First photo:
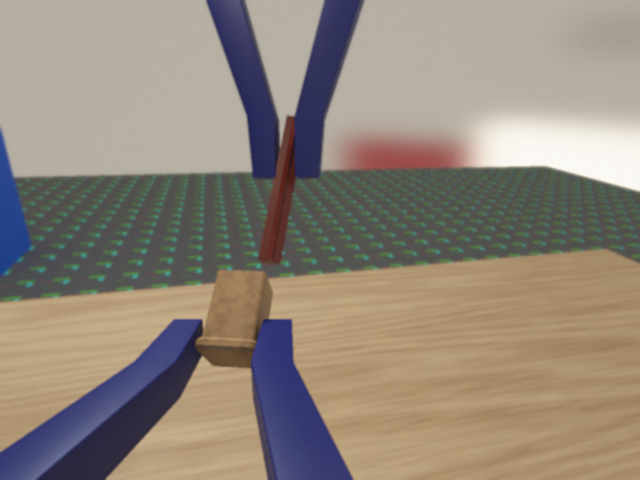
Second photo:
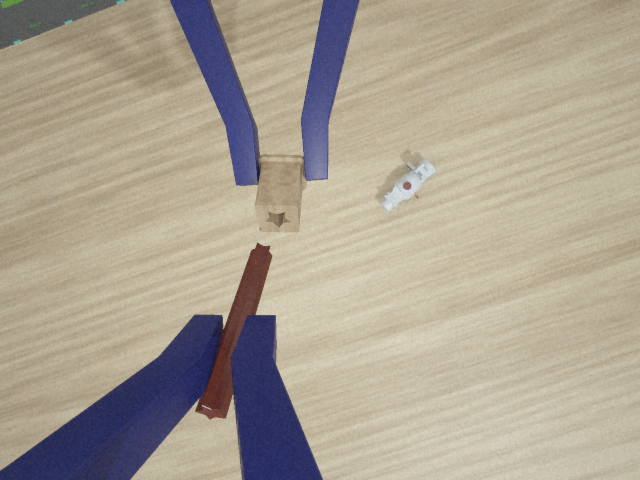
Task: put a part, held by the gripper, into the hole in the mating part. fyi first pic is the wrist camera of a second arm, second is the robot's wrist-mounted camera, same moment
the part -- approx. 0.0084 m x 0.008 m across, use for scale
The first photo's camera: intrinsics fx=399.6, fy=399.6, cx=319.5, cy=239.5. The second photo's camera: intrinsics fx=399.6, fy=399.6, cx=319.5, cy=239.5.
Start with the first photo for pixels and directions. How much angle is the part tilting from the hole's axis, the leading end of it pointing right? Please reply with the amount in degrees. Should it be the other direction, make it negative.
-1
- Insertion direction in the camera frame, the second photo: [0.03, -0.82, 0.58]
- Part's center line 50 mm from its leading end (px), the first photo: (290, 145)
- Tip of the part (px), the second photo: (262, 250)
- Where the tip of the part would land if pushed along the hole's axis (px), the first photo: (264, 289)

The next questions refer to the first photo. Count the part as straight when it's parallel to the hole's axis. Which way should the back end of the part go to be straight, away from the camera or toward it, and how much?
Away from the camera, 14 degrees.

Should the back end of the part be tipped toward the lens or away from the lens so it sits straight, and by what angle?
Away from the lens, 14°
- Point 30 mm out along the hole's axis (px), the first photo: (260, 212)

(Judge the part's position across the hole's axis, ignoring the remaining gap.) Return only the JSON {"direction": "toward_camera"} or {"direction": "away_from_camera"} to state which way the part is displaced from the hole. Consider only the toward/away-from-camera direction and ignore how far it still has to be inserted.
{"direction": "away_from_camera"}
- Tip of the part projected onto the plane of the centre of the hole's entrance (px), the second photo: (265, 226)
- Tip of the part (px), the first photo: (268, 262)

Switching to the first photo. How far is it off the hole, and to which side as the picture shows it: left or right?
6.3 mm to the right

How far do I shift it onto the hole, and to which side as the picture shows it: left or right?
6.3 mm to the left
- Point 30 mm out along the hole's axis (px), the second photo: (269, 288)
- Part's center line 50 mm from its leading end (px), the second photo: (224, 368)
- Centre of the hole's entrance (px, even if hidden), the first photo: (246, 282)
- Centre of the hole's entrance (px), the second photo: (277, 219)
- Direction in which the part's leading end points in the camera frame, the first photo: [-0.14, 0.93, -0.34]

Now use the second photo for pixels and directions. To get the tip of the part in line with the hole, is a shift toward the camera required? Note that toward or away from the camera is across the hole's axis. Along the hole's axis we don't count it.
Yes

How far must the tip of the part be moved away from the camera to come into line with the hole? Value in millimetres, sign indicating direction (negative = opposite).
-5.8

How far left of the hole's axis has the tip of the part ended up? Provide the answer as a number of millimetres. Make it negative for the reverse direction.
+4.2

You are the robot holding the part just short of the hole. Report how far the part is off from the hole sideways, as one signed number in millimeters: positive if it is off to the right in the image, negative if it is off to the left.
-4.2 mm

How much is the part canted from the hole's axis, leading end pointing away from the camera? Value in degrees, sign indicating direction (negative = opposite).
+12

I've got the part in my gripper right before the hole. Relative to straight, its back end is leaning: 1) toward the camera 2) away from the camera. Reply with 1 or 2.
1

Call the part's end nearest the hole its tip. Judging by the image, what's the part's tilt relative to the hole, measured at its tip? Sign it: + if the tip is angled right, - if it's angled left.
7°

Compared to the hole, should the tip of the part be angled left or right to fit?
Left.
